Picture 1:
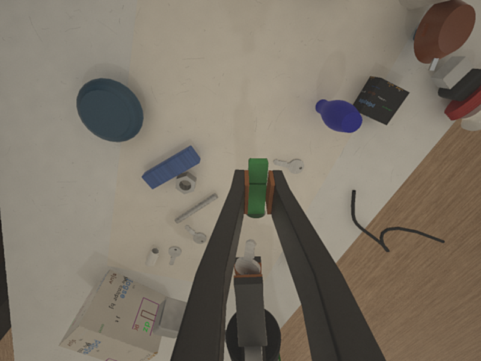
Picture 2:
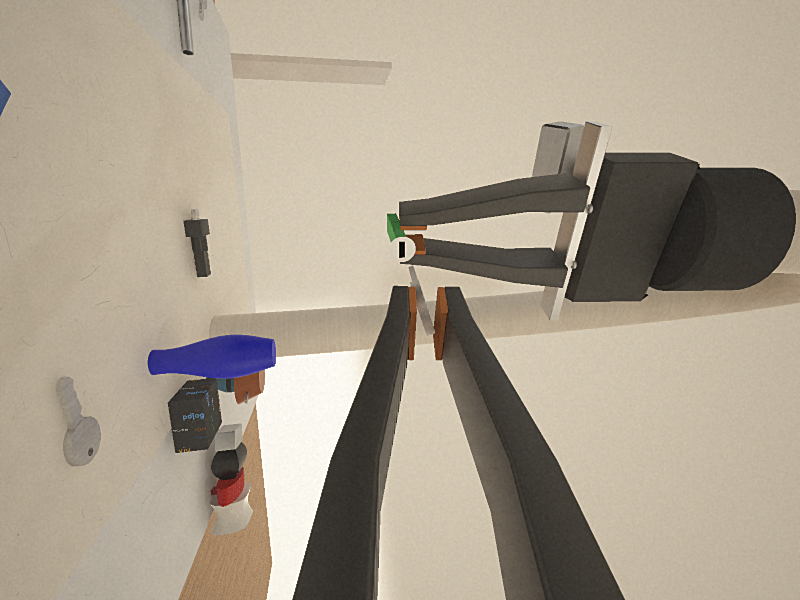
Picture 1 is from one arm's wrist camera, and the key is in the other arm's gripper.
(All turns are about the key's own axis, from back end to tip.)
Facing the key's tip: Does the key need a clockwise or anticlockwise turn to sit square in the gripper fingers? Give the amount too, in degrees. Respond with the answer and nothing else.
19 deg anticlockwise
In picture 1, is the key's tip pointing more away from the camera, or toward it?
Toward
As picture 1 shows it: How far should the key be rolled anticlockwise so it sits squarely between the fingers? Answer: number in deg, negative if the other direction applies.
19
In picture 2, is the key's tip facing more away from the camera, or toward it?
Away
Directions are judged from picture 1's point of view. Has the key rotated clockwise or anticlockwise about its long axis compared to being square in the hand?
Clockwise
